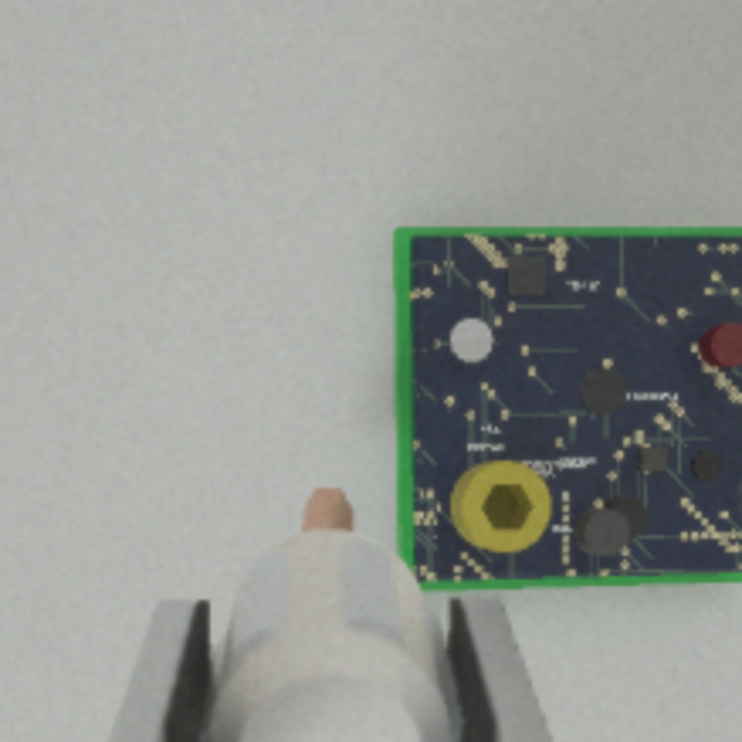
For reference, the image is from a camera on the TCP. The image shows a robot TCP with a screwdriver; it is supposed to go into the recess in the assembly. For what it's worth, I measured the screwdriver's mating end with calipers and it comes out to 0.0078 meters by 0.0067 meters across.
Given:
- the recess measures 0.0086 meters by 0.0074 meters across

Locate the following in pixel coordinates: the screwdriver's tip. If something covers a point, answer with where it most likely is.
(328, 508)
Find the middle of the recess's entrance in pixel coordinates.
(507, 507)
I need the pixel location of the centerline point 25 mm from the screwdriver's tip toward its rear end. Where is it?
(328, 552)
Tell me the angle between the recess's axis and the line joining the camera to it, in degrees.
13.3
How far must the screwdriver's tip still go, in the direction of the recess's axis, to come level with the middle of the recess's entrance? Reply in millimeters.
Can't tell exactly when looking along the axis: about 0 to 25 mm. A side view would help.
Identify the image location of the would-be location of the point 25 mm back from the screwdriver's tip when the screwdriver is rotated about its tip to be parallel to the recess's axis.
(347, 513)
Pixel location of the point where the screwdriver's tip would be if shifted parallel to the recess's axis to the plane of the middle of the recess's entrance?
(325, 507)
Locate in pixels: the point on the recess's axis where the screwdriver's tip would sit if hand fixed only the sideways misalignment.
(513, 507)
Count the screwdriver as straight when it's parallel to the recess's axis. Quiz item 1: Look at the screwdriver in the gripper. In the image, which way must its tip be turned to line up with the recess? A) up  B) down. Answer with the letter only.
B
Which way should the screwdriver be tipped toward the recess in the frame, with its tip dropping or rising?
dropping
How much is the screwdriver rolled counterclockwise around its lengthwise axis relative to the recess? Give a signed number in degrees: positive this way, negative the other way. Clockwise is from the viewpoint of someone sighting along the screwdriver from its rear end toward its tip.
0.0
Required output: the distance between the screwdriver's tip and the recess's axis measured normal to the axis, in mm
29.4
